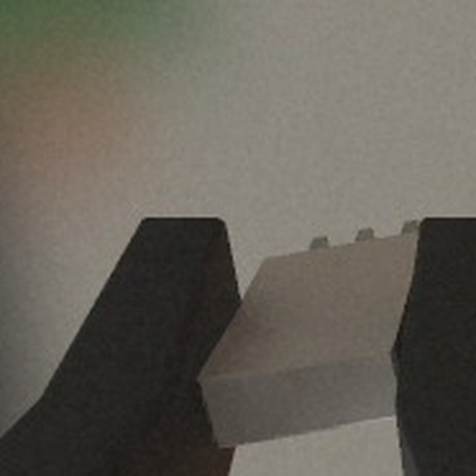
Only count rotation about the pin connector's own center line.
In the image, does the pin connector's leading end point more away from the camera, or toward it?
Away
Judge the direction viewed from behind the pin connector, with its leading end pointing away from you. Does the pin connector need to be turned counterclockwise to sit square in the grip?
No
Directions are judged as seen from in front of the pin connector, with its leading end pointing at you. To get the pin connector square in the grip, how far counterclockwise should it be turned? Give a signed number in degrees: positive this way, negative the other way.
10.2
